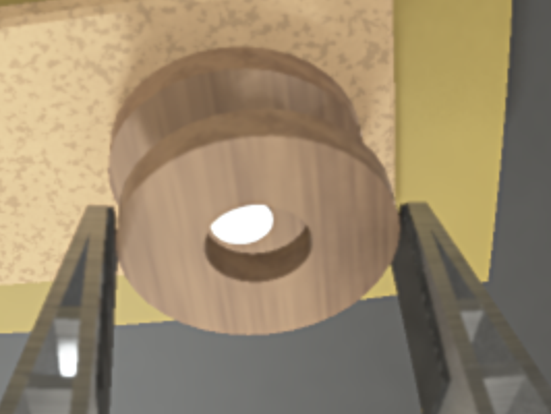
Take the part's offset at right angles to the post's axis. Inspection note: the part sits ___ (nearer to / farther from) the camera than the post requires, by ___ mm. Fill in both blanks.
Nearer to, 1 mm

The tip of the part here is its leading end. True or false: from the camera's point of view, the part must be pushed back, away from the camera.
True

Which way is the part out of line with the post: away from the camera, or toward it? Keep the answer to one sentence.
It is out of line toward the camera.

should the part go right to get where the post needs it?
no
